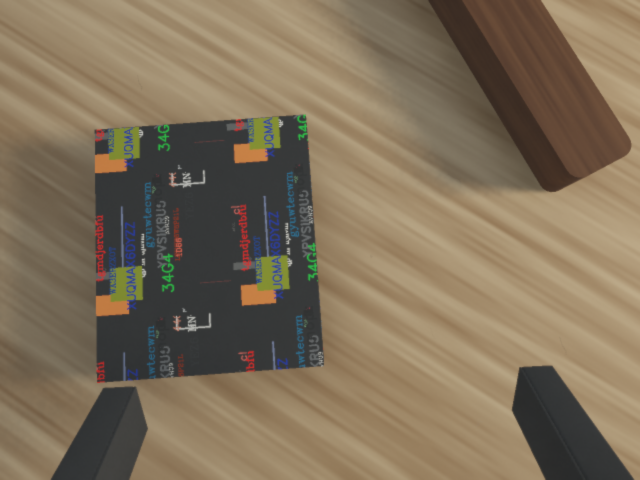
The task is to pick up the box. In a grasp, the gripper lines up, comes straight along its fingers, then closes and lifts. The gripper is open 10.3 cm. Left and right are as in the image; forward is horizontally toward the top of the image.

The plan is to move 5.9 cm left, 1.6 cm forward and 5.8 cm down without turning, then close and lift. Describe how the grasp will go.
A finger hits the box on the way in.

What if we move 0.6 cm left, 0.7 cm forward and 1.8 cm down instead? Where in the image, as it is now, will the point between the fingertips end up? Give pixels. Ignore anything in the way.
(309, 366)

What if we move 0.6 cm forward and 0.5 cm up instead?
(328, 377)

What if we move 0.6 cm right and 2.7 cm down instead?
(344, 383)

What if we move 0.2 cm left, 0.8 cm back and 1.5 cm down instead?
(322, 417)

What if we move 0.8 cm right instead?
(358, 398)

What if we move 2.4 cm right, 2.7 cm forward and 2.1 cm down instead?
(402, 302)

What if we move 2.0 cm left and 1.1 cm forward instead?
(257, 357)

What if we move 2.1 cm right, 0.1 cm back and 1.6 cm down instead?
(396, 391)
